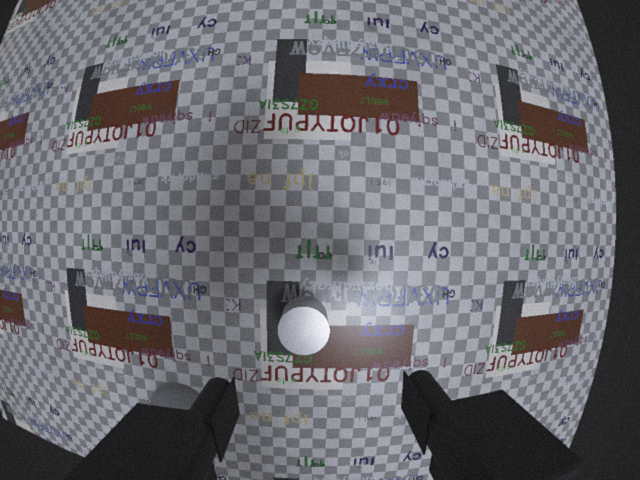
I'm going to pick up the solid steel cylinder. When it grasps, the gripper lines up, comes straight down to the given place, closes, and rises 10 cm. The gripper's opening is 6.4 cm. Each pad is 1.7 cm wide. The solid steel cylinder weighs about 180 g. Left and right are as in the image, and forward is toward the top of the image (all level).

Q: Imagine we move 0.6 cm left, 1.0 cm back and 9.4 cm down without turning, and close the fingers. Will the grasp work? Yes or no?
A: Yes
